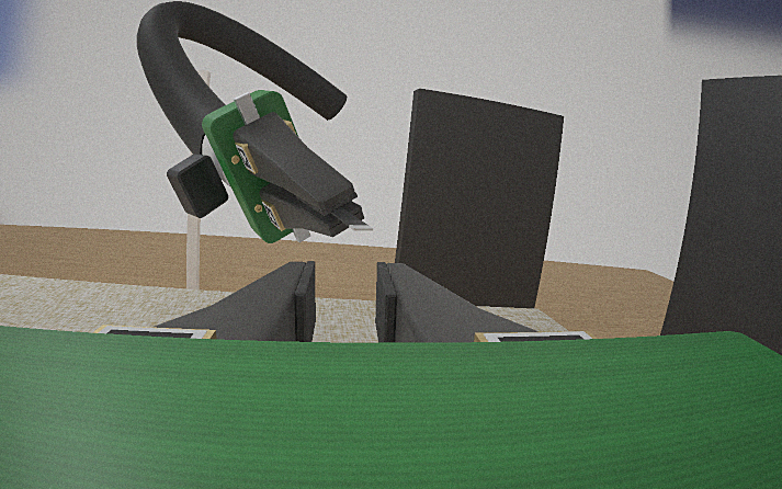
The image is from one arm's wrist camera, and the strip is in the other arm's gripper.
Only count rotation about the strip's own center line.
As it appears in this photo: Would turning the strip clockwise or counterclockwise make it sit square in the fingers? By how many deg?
counterclockwise, 30.8°
